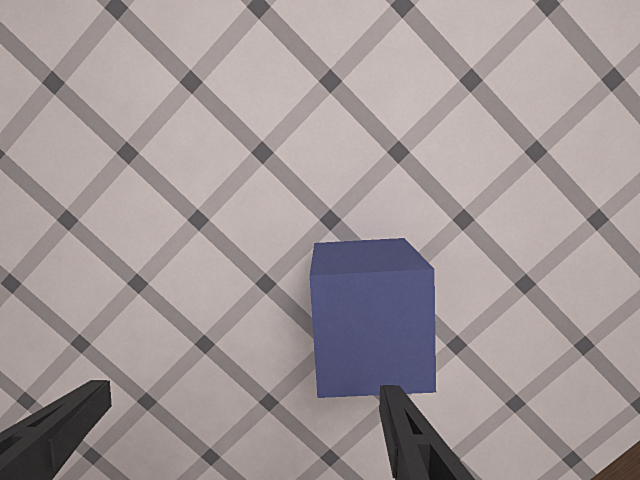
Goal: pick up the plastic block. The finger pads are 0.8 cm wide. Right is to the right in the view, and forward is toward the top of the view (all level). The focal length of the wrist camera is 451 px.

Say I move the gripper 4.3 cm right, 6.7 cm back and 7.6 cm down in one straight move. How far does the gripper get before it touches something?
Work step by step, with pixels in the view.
Path of the gripper's tip: (244, 395) to (367, 444)
Height above the table: 10.1 cm to 2.5 cm
Nothing is in the way.
Answer: All the way
